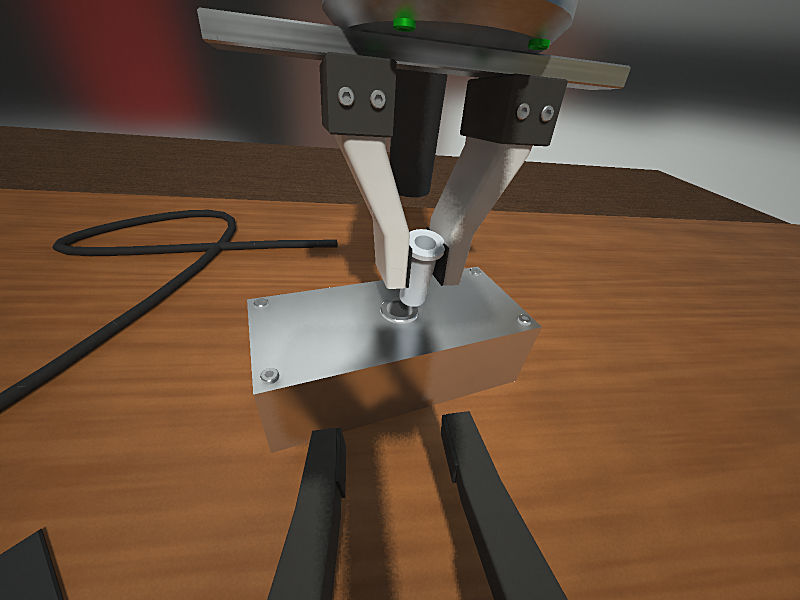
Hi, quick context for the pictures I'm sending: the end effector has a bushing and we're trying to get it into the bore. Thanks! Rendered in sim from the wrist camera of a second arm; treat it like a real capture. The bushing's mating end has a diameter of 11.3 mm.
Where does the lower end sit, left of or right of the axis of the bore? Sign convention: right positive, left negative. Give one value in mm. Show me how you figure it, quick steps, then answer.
Lower end at (412, 296), bore at (399, 308)
Gap along the axis ≈ 4.7 mm
Pushed straight in, it lands at (410, 305)
Its miss has a component of 10.6 px right
Scale that way ≈ 2.29 px/mm
Offset = 10.6 / 2.29 = 4.6 mm
Answer: 4.6

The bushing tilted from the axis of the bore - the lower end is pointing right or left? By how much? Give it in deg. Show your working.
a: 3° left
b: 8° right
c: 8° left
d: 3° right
Lower end at (412, 296)
20 mm back along its center line: (420, 262)
If it were straight, that would be at (418, 255)
The difference has a component of 3.0 px right
At about 2.58 px/mm, that's 3.0 / 2.58 = 1.2 mm
Its tail end leans asin(1.2 / 20) = 3° that way, so its lower end points left
Answer: a

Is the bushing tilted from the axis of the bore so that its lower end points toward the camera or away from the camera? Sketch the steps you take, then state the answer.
Lower end at (412, 296)
20 mm back along its center line: (420, 262)
If it were straight, that would be at (418, 255)
The difference has a component of 5.4 px toward the camera
At about 1.27 px/mm, that's 5.4 / 1.27 = 4.3 mm
Its tail end leans asin(4.3 / 20) = 12° that way, so its lower end points away from the camera
Answer: Away

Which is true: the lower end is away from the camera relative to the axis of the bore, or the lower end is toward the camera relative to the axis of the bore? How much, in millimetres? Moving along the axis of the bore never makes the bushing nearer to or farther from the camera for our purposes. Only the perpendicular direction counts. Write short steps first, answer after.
Lower end at (412, 296), bore at (399, 308)
Gap along the axis ≈ 4.7 mm
Pushed straight in, it lands at (410, 305)
Its miss has a component of 4.8 px away from the camera
Scale that way ≈ 1.4 px/mm
Offset = 4.8 / 1.4 = 3.4 mm
Answer: 3.4 mm away

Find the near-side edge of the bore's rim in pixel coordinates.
(398, 316)

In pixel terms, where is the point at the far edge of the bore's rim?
(401, 300)

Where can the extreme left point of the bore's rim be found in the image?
(386, 306)

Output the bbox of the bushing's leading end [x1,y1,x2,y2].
[399, 286, 425, 306]

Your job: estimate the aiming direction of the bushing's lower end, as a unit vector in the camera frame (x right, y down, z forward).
[-0.12, 0.62, 0.78]

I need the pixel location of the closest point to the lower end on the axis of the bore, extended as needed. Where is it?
(400, 299)

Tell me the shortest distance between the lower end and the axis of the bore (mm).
5.8
